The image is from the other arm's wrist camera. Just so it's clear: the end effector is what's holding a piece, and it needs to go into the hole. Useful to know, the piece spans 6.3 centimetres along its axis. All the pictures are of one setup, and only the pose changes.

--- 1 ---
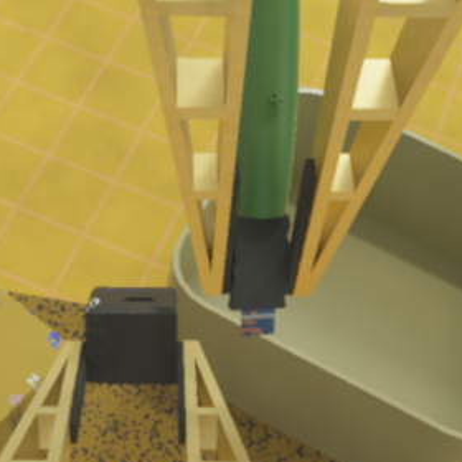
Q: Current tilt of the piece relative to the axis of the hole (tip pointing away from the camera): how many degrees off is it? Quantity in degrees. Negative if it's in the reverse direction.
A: 0

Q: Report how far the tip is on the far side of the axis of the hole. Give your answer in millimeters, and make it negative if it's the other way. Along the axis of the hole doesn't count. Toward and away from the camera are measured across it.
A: -21.3
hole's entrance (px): [139, 299]
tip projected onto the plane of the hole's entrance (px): [255, 334]
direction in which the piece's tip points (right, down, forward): [0.00, 0.95, 0.32]

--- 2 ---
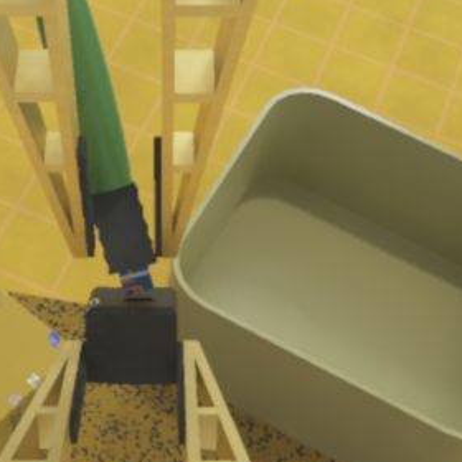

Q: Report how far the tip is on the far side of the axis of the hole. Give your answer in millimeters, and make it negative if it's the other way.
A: 1.3
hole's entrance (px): [139, 299]
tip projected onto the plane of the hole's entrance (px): [139, 297]
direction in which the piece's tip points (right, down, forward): [0.25, 0.92, 0.32]

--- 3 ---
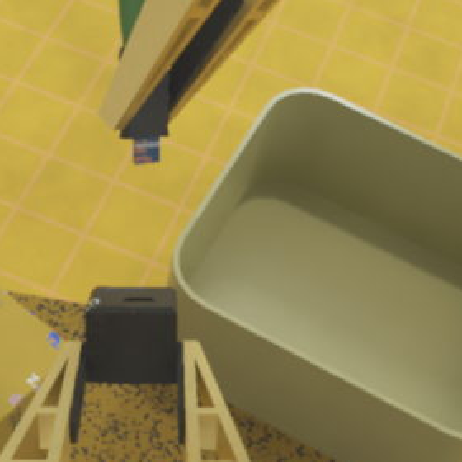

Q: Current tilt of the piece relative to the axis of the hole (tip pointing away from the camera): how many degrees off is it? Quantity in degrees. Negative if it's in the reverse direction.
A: 0

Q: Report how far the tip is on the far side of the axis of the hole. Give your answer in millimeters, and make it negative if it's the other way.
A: 3.1
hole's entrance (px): [139, 299]
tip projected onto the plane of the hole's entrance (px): [145, 295]
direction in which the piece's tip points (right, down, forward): [0.00, 0.95, 0.32]

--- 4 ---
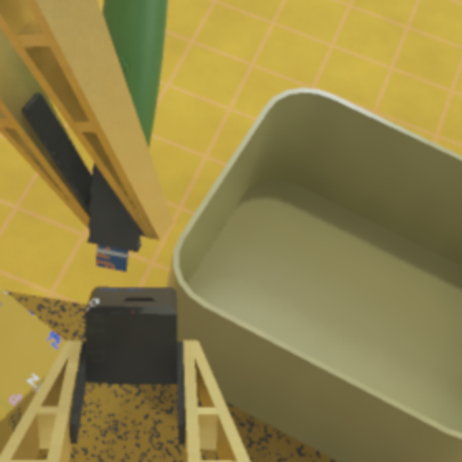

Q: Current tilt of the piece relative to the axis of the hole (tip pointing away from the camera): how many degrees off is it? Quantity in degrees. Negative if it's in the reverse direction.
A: 15

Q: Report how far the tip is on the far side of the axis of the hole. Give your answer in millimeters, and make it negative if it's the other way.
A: -5.4
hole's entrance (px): [139, 299]
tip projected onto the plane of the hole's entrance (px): [112, 307]
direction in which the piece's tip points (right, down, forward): [-0.11, 0.82, 0.56]

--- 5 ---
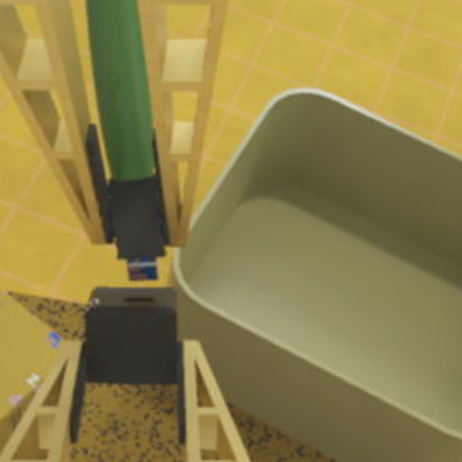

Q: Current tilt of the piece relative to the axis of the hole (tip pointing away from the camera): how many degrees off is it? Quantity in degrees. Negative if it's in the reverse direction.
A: 3

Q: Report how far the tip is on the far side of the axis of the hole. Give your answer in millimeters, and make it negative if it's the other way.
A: 5.1
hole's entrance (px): [139, 299]
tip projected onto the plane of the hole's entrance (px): [144, 292]
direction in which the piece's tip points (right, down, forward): [0.10, 0.92, 0.38]

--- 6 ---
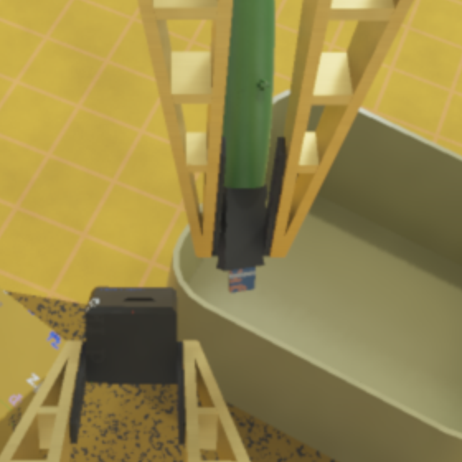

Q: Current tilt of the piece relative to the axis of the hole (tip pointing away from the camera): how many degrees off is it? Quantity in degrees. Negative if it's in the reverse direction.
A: 0

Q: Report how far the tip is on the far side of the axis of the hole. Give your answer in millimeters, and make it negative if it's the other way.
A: 4.3
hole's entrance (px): [139, 299]
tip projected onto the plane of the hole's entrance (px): [239, 295]
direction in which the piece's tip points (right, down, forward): [0.00, 0.95, 0.32]

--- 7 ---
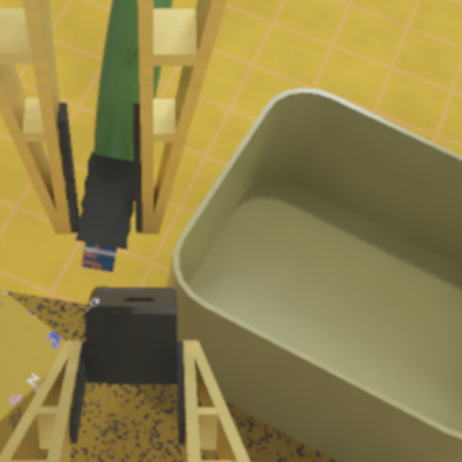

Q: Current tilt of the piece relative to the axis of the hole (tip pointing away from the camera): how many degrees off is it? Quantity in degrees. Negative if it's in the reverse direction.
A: -2

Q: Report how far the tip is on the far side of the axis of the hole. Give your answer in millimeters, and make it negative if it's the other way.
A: -6.6
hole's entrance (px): [139, 299]
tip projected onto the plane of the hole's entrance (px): [98, 309]
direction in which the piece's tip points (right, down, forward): [-0.18, 0.94, 0.28]

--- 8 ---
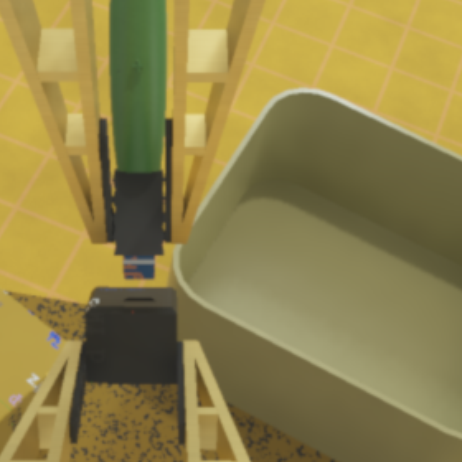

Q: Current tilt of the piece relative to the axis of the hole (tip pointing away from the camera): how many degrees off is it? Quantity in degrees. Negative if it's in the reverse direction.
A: 0

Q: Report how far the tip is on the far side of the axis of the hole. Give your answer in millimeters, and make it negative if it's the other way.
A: 0.0
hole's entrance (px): [139, 299]
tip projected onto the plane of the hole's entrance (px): [139, 299]
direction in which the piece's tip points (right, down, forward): [0.00, 0.95, 0.32]
